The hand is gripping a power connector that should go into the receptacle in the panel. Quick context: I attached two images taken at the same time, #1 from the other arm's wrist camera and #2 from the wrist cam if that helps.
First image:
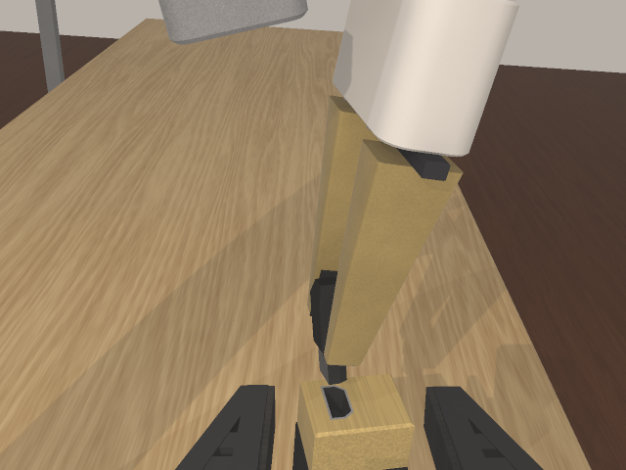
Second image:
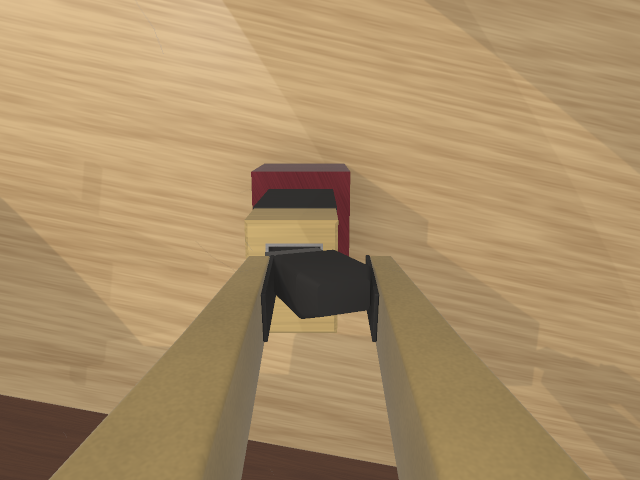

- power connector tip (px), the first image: (333, 376)
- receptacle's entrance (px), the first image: (337, 401)
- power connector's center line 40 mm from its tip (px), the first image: (328, 288)
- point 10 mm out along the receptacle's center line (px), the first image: (339, 384)
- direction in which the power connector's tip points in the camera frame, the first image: [0.07, 0.99, 0.14]
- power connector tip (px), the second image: (291, 262)
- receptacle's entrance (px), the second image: (294, 258)
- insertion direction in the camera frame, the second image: [0.00, -0.24, 0.97]
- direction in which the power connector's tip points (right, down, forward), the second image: [-0.37, -0.16, 0.92]
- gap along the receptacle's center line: 15 mm
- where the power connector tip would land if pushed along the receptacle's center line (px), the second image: (294, 250)
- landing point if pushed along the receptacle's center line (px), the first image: (331, 402)

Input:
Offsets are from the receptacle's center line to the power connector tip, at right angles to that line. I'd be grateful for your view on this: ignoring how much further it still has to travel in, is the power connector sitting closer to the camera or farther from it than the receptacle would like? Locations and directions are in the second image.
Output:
closer

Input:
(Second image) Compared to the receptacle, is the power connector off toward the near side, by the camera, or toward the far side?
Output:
Toward the near side, 3 mm.

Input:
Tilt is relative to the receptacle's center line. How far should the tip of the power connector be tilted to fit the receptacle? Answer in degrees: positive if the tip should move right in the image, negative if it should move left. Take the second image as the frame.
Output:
+20°

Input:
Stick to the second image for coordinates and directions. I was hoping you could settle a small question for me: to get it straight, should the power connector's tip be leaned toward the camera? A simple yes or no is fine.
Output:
Yes

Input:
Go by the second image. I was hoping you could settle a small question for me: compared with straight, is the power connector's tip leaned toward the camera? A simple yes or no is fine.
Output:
No
